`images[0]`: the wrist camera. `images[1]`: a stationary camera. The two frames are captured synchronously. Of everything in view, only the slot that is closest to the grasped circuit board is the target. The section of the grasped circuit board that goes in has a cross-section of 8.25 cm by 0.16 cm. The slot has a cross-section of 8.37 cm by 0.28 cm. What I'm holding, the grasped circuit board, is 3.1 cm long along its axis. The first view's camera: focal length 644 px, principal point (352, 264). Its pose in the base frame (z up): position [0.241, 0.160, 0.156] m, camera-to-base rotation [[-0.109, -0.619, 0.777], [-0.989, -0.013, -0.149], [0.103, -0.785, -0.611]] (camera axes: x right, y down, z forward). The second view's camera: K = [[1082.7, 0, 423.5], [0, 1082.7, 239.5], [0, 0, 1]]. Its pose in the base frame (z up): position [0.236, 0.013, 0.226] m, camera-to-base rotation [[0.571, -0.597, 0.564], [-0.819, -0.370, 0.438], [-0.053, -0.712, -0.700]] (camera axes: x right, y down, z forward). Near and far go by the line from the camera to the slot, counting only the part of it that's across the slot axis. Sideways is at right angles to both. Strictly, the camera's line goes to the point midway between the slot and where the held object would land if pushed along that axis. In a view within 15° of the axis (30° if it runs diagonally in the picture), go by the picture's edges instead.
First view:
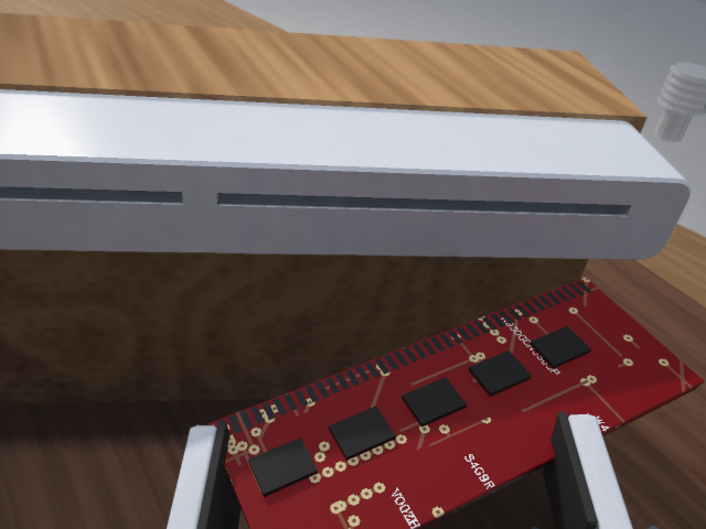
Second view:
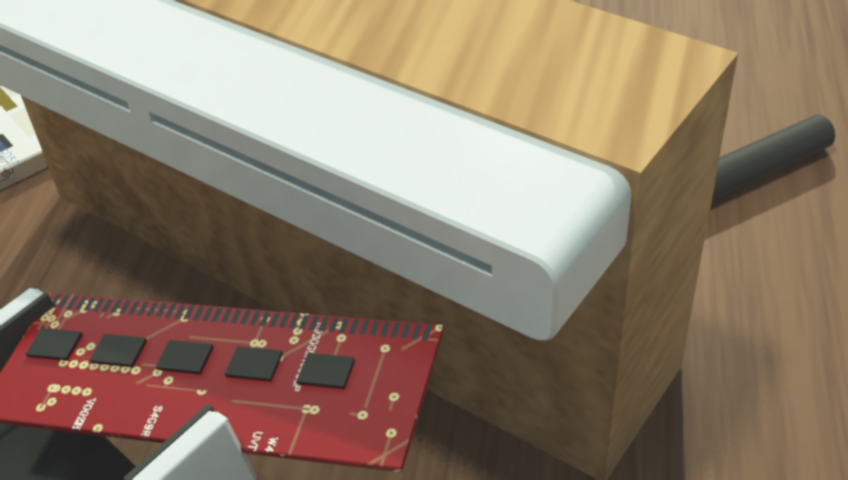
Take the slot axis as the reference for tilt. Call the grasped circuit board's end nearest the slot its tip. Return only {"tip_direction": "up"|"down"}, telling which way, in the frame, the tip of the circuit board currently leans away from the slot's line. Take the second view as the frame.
{"tip_direction": "up"}
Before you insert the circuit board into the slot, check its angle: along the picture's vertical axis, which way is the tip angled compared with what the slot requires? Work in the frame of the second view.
Up
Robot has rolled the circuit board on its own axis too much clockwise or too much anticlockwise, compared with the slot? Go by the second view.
anticlockwise
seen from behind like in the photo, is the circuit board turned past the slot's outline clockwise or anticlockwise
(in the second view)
anticlockwise
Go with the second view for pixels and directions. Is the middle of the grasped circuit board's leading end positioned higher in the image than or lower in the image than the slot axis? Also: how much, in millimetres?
lower, 8.4 mm
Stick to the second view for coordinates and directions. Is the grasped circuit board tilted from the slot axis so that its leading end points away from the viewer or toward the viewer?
away
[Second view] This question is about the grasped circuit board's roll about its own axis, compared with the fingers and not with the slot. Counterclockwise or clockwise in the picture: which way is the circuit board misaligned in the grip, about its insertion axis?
clockwise
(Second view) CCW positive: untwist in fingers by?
+5°
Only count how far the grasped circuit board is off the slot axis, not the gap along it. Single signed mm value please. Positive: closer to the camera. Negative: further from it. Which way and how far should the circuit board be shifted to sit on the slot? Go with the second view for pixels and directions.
16.7
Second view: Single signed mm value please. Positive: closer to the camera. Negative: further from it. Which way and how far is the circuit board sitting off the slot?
-16.7
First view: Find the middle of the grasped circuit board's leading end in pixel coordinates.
(418, 343)
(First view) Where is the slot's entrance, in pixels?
(433, 205)
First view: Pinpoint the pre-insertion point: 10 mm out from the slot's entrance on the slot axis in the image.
(444, 234)
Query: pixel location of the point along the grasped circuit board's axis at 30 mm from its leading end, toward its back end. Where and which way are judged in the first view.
(517, 471)
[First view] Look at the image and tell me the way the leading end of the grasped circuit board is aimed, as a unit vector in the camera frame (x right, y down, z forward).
[-0.46, -0.60, 0.66]
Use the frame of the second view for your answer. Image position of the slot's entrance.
(305, 187)
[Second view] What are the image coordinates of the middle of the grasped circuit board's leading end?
(237, 310)
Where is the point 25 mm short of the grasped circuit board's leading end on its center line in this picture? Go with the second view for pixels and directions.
(188, 415)
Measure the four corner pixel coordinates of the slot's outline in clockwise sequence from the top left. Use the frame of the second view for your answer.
(151, 112), (487, 263), (488, 275), (154, 123)
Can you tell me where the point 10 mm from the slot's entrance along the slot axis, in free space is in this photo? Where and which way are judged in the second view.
(271, 217)
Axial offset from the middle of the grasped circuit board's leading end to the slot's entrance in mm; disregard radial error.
20.1 mm
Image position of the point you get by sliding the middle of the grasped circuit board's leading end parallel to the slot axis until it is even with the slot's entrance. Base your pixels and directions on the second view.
(303, 247)
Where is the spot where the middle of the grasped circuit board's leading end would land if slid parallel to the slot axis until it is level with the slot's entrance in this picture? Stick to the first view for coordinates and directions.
(401, 276)
